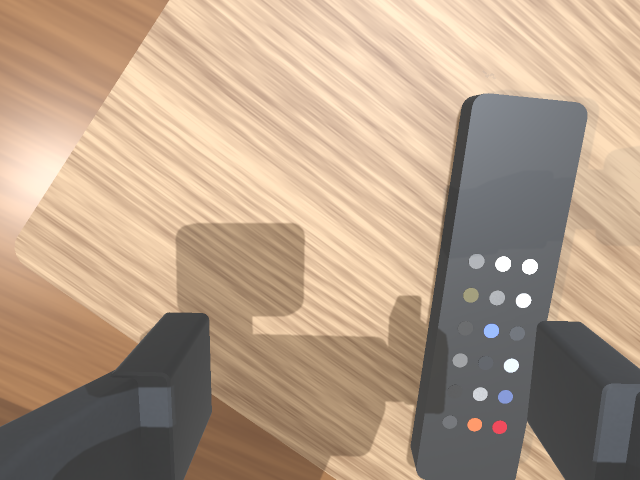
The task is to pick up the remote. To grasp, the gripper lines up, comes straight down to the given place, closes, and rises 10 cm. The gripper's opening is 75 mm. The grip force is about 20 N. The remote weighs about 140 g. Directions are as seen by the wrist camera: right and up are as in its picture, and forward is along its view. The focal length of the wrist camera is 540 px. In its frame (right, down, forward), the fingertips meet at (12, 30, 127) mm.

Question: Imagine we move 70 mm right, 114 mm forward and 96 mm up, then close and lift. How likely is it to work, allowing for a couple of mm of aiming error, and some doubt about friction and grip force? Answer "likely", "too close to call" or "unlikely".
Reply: likely

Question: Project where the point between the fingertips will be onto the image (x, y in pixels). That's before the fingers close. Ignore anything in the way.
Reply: (503, 93)
